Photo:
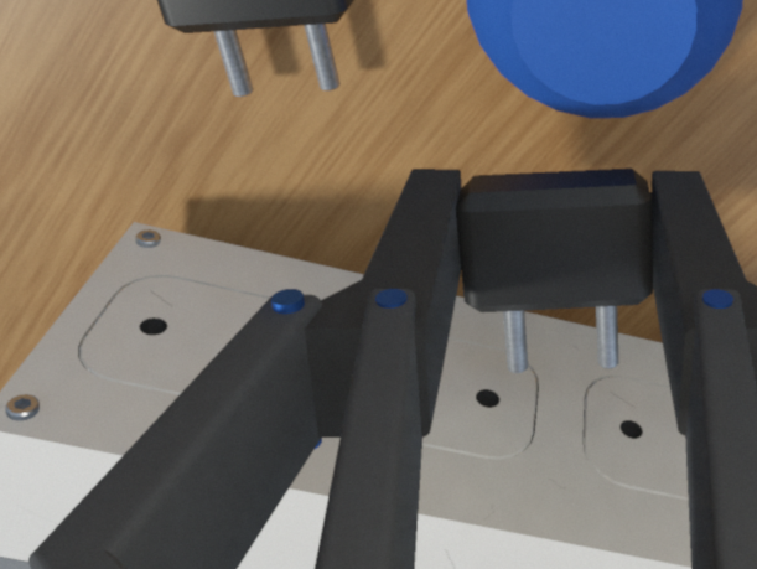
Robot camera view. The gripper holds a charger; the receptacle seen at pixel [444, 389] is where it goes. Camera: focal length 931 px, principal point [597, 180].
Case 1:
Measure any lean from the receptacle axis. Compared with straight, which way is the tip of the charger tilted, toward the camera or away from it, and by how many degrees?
Toward the camera, 9°
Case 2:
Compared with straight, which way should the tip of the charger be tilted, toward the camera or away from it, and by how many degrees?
Away from the camera, 9°
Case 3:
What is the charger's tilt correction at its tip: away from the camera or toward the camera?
The tip needs 9° away from the camera.
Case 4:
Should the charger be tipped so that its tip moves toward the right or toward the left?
Its tip should move toward the left.
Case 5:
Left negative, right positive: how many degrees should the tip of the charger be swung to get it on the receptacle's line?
-19°
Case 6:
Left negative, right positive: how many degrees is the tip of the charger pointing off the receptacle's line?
19°
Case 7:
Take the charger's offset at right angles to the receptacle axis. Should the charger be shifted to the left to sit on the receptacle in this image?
Yes
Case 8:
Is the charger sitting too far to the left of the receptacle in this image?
No
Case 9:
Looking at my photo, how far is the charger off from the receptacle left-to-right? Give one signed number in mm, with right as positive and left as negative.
+22.6 mm
